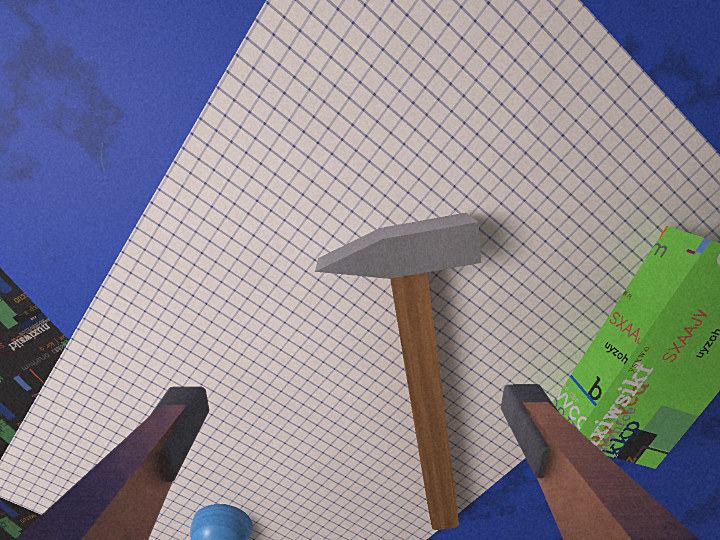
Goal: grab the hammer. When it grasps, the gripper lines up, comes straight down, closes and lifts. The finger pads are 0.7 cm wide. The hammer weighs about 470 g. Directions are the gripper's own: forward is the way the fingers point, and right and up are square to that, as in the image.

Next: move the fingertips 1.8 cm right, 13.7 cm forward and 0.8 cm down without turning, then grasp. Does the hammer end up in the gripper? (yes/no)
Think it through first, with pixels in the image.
Open fingertips: [316, 262] and [449, 262]
Their height above the table: 1.4 cm
Way in: a finger hits the hammer at [470, 262].
Answer: no

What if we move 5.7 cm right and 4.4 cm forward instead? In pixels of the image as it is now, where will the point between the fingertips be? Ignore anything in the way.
[500, 322]

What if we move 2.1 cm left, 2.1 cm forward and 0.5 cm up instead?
[292, 344]
